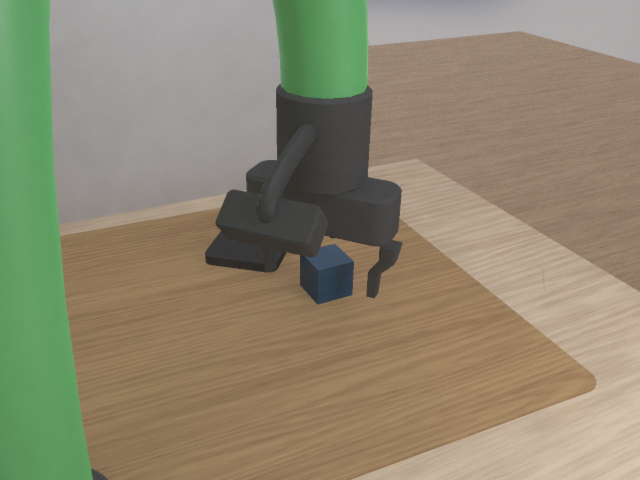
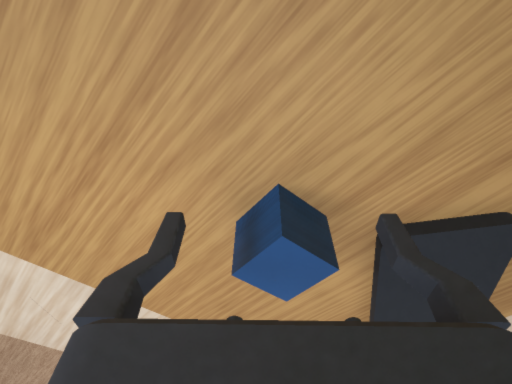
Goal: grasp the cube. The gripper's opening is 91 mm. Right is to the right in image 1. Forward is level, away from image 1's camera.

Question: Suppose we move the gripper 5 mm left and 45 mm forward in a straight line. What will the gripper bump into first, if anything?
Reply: Nothing
